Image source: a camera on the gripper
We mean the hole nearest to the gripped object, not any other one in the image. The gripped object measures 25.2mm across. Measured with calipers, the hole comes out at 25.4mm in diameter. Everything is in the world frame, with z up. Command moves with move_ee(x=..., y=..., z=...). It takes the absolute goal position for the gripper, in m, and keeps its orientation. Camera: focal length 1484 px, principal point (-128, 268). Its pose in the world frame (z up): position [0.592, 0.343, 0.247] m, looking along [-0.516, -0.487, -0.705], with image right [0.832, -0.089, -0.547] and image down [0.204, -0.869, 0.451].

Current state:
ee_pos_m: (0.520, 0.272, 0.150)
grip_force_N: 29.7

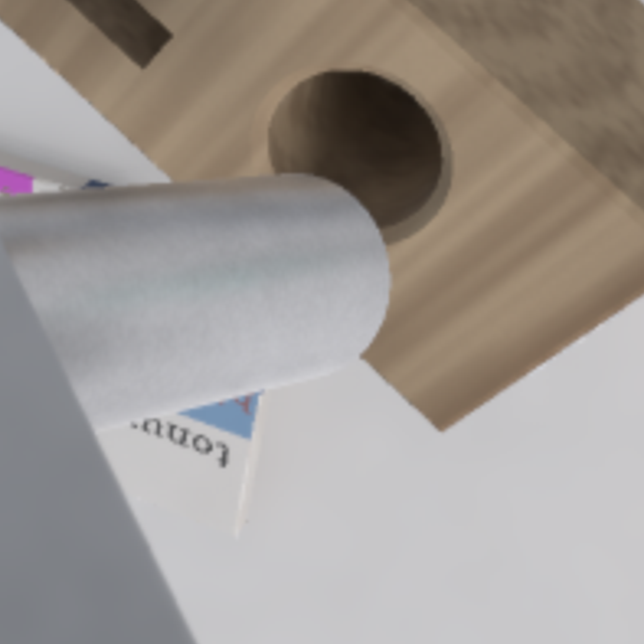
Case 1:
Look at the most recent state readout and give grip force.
29.7 N
